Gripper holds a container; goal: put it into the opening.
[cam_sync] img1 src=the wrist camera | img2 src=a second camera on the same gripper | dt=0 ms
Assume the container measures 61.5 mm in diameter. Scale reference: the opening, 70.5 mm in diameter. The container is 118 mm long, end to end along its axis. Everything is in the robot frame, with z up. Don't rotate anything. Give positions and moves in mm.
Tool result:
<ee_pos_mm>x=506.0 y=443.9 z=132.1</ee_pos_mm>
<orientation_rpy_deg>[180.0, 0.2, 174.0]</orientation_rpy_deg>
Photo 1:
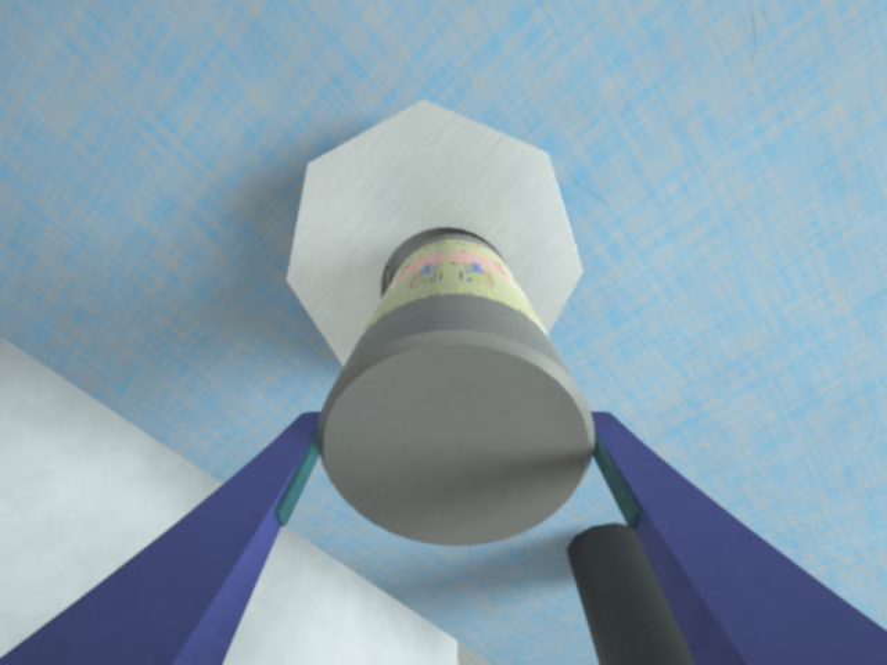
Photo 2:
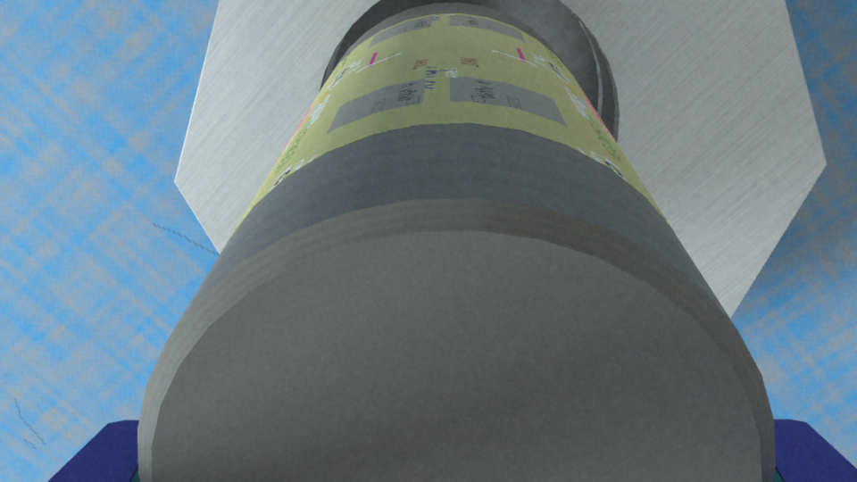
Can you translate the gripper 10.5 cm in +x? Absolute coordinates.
x=611.0 y=443.9 z=132.1
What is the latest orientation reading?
[180.0, 0.2, 174.0]
